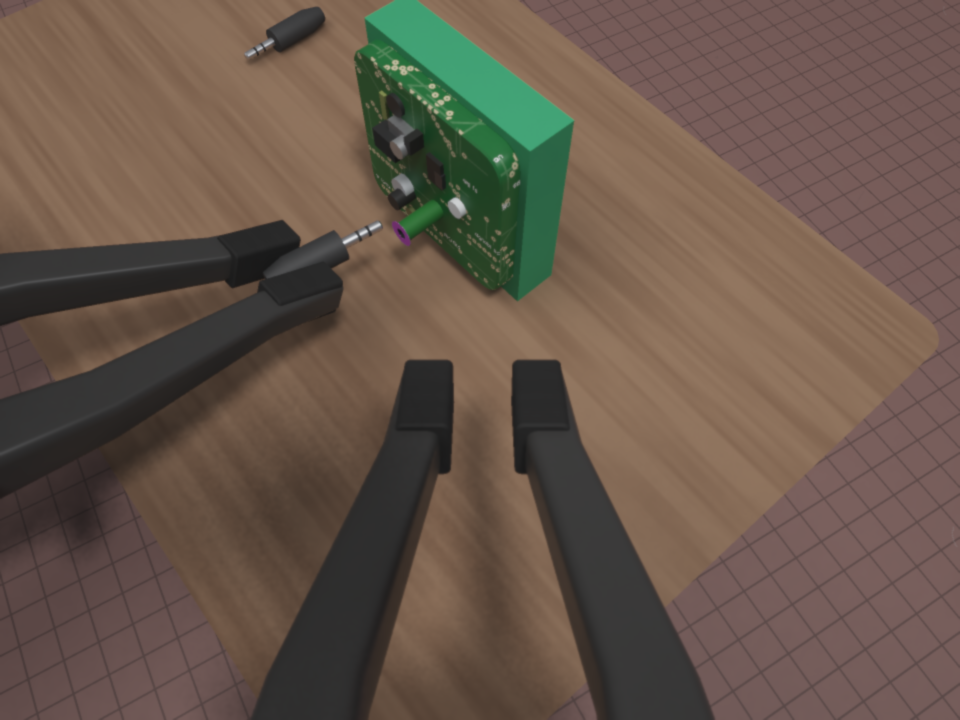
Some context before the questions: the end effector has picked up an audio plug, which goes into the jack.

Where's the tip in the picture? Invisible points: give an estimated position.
(380, 224)
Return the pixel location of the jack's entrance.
(401, 233)
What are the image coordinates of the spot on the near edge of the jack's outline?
(402, 232)
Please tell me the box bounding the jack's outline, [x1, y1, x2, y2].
[397, 228, 405, 238]
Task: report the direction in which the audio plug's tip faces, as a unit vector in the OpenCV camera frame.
[0.83, -0.49, 0.27]
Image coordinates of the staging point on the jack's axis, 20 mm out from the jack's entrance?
(351, 268)
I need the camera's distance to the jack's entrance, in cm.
24.8 cm
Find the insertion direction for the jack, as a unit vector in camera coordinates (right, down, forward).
[0.74, -0.59, 0.32]
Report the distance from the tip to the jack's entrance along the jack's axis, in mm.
5.1 mm
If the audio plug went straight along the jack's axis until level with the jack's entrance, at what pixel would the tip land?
(393, 215)
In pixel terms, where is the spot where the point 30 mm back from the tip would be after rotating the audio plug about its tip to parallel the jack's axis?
(302, 278)
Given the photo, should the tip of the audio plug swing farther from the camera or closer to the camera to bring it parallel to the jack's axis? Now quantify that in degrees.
farther, 5°
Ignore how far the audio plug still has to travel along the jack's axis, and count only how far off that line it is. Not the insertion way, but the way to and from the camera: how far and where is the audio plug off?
3.7 mm too close to the camera
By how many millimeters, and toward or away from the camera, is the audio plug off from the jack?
3.7 mm toward the camera.
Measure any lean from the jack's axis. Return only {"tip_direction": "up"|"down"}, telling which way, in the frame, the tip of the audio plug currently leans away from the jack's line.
{"tip_direction": "down"}
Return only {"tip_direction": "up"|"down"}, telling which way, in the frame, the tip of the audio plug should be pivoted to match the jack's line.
{"tip_direction": "up"}
